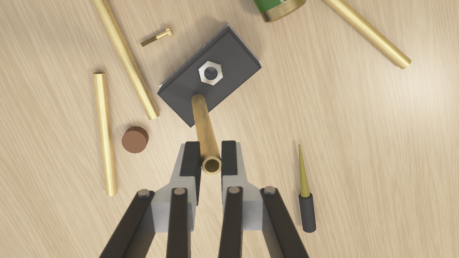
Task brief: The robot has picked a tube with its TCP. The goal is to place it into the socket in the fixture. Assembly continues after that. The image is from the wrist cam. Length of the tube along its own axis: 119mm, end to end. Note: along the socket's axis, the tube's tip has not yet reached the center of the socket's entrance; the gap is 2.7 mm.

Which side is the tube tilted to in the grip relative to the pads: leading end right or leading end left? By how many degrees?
7 deg left
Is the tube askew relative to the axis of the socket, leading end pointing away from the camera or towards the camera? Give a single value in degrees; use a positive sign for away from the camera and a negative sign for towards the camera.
2
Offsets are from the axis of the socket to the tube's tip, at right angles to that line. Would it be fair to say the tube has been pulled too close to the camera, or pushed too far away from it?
pushed
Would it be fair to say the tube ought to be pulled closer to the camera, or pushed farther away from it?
pulled
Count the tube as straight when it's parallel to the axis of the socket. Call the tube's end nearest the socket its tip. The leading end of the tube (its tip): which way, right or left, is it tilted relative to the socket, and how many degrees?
Left, 6°
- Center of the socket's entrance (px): (210, 73)
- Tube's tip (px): (198, 100)
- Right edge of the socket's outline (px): (217, 74)
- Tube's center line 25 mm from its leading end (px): (200, 110)
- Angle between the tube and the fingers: 10 deg
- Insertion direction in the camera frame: [-0.02, -0.36, 0.93]
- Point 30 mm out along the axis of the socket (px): (209, 82)
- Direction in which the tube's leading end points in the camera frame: [-0.14, -0.35, 0.93]
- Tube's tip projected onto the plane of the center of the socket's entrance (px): (198, 99)
